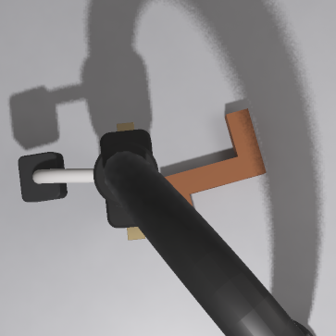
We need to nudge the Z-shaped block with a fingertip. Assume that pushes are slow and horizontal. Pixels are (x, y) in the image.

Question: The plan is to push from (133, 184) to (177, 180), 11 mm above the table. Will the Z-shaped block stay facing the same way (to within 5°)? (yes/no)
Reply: yes
